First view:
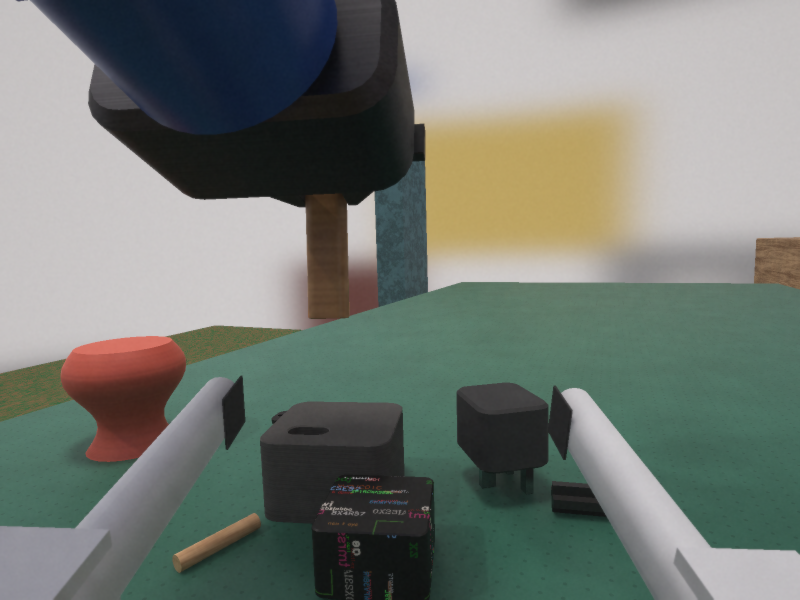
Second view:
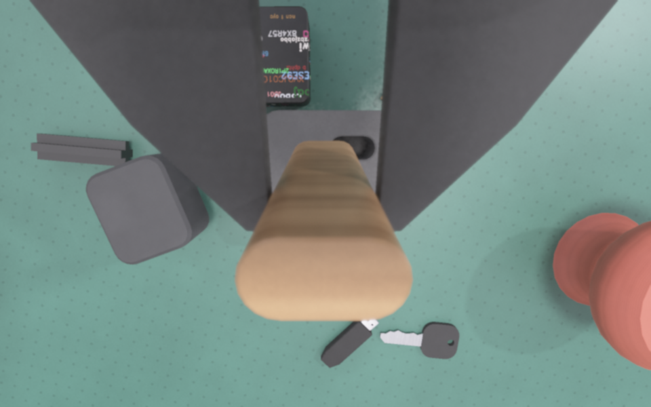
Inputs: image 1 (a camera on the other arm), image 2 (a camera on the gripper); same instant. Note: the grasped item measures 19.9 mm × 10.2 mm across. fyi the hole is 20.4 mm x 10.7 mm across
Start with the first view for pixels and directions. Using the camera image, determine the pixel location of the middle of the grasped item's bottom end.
[328, 318]
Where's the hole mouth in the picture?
[308, 429]
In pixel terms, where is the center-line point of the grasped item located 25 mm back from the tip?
[327, 265]
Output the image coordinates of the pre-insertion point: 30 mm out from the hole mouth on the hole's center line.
[305, 370]
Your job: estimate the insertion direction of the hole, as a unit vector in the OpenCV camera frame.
[0.03, 0.99, 0.12]
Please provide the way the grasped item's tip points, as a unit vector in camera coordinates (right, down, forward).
[0.02, 1.00, 0.02]
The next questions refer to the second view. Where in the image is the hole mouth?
[352, 148]
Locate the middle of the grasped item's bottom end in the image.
[323, 156]
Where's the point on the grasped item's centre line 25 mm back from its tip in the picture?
[323, 171]
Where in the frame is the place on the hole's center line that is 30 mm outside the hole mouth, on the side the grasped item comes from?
[357, 151]
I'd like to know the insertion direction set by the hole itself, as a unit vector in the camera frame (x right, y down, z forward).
[0.00, -0.18, 0.98]
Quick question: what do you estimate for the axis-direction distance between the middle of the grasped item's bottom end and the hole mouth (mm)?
56 mm
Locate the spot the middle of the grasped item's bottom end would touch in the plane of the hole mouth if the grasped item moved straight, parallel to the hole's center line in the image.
[324, 149]
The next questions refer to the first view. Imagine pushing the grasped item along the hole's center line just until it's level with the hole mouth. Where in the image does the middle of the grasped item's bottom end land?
[334, 430]
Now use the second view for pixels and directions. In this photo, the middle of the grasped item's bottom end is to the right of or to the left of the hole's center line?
Left
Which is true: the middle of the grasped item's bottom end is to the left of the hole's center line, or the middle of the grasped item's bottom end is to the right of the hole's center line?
Left
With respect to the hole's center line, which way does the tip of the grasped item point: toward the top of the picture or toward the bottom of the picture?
Up
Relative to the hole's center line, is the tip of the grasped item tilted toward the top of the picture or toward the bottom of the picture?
Up
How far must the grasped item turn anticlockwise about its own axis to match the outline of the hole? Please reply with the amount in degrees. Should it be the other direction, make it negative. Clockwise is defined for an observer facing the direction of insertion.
0
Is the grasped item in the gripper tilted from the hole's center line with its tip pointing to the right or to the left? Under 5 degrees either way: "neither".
neither
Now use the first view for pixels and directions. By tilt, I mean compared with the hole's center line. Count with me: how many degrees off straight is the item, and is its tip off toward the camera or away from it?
5 degrees, toward the camera.
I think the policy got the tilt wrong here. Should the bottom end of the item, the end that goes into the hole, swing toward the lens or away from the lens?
away
